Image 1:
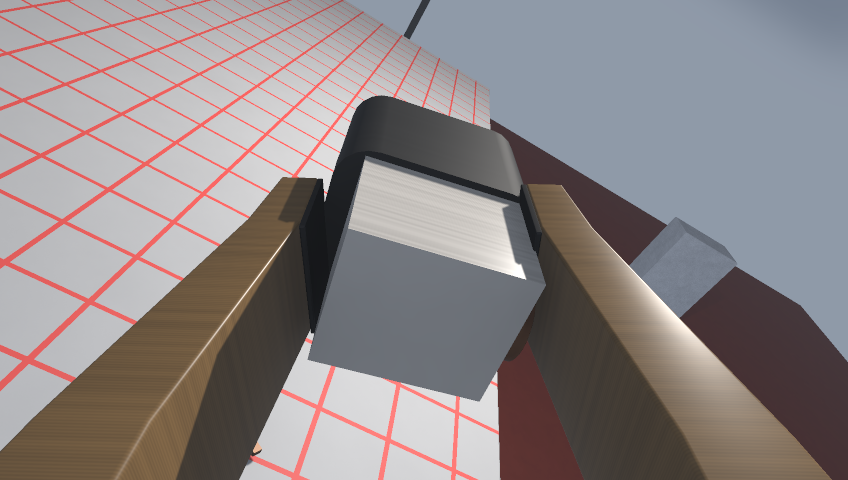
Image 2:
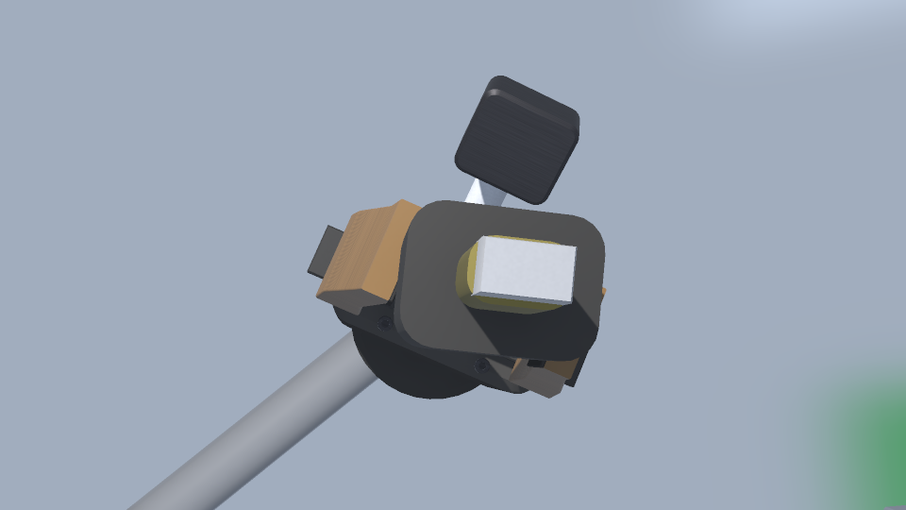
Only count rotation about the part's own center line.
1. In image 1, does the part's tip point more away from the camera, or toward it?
away
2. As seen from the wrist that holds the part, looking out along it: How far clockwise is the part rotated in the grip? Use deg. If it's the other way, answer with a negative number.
17
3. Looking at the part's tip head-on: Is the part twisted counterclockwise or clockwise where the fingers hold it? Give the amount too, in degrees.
17° counterclockwise
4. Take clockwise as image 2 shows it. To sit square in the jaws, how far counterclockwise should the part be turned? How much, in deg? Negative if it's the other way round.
-17
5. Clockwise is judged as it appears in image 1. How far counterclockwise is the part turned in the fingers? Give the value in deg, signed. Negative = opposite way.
-17
